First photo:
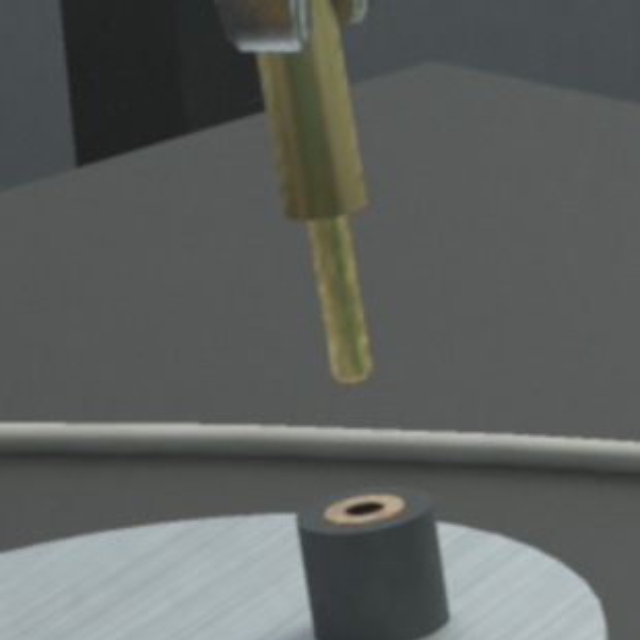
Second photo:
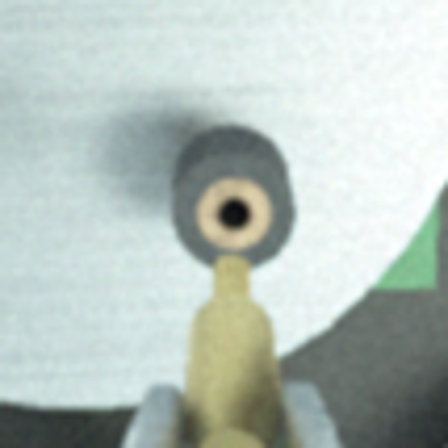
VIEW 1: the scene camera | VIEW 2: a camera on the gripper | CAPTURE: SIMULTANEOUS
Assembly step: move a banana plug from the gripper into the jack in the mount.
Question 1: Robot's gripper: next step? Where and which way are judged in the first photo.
Move the banana plug 1 mm left and 1 mm farther from the camera. Then slide it straight in.
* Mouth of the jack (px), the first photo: [364, 509]
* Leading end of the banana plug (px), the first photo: [353, 377]
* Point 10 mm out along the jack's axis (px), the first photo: [350, 417]
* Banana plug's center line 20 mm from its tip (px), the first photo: [321, 188]
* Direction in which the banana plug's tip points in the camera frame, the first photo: [0.11, 0.93, 0.35]
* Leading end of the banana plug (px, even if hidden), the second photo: [231, 270]
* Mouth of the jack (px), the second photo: [234, 214]
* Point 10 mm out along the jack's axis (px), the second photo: [236, 242]
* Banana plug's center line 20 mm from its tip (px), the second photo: [231, 343]
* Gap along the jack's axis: 15 mm
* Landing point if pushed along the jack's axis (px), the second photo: [228, 227]
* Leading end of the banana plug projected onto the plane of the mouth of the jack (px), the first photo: [373, 512]
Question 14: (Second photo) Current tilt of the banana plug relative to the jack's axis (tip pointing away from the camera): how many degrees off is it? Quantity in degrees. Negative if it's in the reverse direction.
0
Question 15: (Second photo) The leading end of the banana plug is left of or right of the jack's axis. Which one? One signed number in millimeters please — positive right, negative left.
-1
